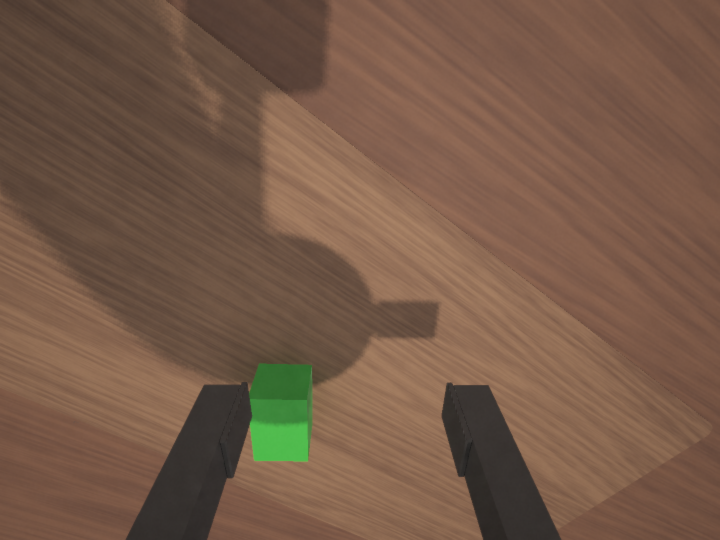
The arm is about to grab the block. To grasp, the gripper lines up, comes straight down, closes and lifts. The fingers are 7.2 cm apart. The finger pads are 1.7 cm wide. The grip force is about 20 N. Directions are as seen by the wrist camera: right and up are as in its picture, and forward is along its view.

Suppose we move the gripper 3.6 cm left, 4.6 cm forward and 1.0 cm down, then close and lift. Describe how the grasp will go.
It's held firmly, and lifts cleanly.

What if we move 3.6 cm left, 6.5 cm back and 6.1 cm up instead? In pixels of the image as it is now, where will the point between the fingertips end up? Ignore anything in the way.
(152, 204)
